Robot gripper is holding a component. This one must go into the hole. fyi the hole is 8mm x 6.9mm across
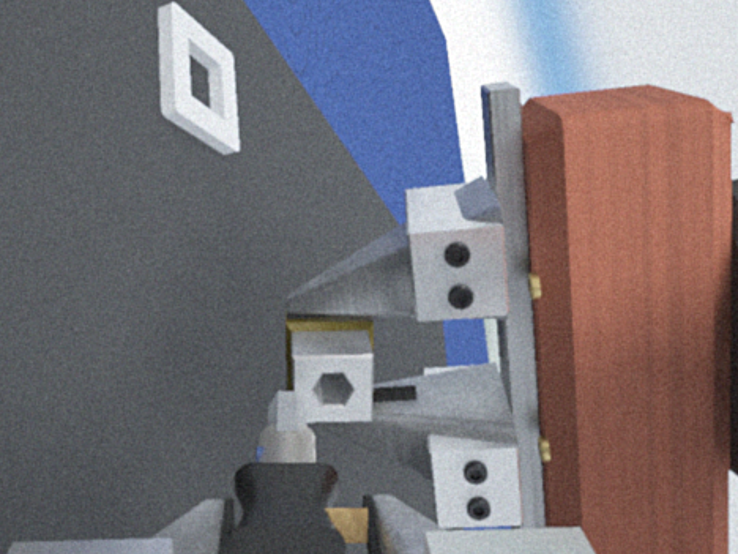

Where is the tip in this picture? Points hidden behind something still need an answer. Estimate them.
[287, 404]

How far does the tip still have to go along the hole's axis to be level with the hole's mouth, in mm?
6.3 mm

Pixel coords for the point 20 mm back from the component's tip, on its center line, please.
[286, 469]

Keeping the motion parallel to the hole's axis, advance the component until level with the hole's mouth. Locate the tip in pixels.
[287, 388]

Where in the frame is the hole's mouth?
[332, 390]

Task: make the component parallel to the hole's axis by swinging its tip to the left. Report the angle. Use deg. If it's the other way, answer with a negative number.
0

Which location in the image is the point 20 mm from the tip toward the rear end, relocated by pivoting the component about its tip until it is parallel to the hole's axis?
[286, 469]

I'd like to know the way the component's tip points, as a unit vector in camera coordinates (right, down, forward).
[-0.02, -0.24, 0.97]

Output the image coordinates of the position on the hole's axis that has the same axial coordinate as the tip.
[334, 406]

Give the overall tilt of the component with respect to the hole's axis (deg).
0
